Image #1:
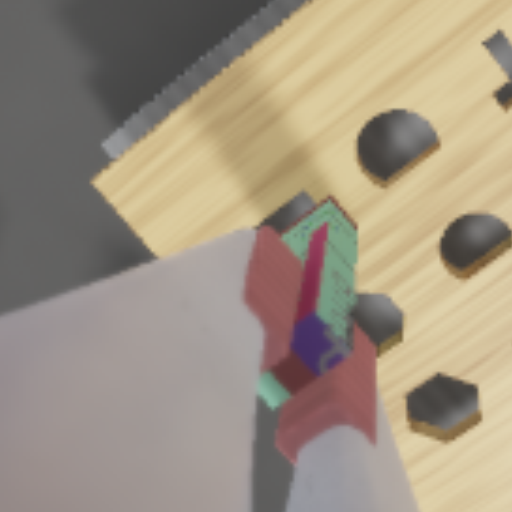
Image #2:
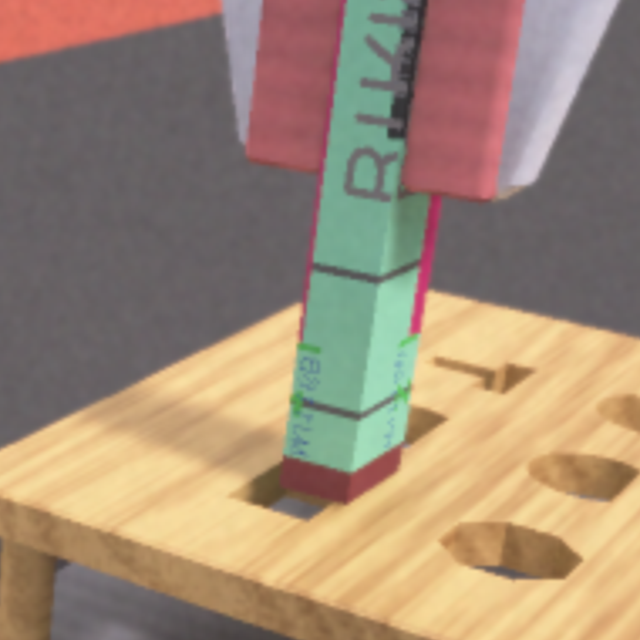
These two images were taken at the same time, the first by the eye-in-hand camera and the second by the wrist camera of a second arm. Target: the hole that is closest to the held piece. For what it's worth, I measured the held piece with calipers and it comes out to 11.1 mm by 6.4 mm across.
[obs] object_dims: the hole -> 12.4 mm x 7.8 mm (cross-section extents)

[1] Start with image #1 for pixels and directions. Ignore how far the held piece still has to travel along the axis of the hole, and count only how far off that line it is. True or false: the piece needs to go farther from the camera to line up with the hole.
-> True

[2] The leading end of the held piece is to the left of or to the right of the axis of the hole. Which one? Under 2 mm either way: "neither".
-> Right

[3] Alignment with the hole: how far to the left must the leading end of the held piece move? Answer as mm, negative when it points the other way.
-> 4

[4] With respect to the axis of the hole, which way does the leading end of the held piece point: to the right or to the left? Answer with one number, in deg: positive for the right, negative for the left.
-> 0

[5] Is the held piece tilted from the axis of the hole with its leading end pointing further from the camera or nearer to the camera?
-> Further
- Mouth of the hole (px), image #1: (288, 233)
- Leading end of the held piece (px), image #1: (315, 232)
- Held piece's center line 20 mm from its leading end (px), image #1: (306, 282)
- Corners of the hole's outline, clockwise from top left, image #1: (239, 238), (303, 189), (337, 228), (273, 275)
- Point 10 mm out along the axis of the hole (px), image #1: (281, 259)
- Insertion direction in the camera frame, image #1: [0.03, -0.26, 0.97]
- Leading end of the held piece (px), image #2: (339, 478)
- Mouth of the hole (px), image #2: (298, 487)
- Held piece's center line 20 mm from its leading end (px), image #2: (372, 254)
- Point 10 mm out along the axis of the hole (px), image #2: (314, 378)
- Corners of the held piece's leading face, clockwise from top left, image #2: (278, 486), (333, 453), (399, 471), (346, 505)
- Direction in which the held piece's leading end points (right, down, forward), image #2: [-0.06, 0.91, 0.41]
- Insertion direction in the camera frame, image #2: [-0.05, 0.90, 0.44]
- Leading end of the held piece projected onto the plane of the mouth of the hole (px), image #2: (339, 482)
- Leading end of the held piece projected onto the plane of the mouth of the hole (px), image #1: (315, 231)
